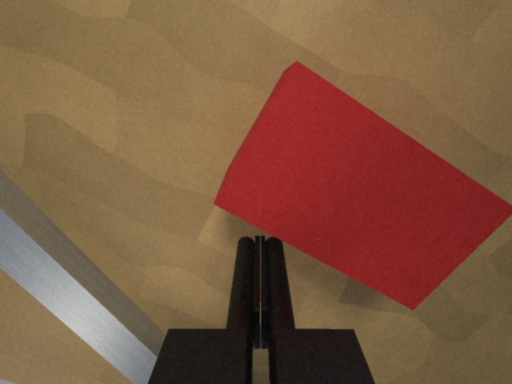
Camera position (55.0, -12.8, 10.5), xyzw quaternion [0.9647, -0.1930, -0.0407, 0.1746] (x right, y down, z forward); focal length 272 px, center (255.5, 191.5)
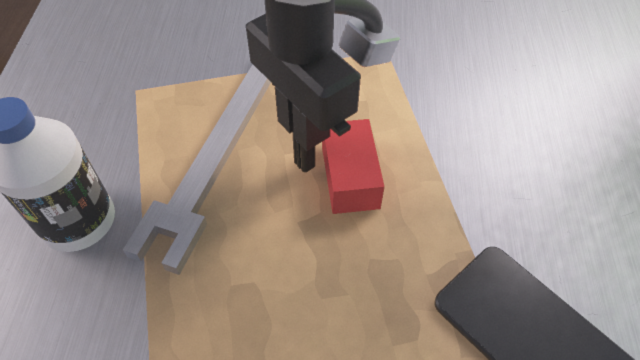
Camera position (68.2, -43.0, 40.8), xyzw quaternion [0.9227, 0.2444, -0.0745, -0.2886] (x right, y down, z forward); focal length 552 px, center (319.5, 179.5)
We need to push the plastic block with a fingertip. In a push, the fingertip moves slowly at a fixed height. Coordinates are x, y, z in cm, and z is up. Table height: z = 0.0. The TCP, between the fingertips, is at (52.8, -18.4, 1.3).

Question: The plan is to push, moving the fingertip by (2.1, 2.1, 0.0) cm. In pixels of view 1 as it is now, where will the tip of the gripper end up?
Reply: (291, 185)

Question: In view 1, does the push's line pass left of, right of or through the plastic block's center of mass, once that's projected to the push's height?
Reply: Left of it

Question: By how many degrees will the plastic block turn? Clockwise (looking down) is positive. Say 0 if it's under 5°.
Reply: 21

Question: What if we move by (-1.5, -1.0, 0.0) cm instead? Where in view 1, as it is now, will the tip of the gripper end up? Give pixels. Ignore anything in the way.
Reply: (236, 281)
